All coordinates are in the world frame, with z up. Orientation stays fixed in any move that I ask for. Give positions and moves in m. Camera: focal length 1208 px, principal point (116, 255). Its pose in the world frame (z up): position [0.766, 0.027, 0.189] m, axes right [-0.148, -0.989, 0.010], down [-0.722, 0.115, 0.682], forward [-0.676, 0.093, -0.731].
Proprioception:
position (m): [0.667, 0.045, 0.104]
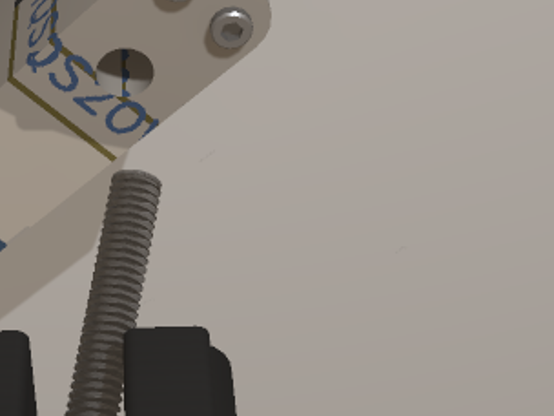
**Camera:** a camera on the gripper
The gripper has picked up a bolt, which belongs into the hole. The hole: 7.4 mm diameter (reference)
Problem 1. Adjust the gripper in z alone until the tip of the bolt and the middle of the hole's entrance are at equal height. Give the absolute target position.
[0.667, 0.045, 0.084]
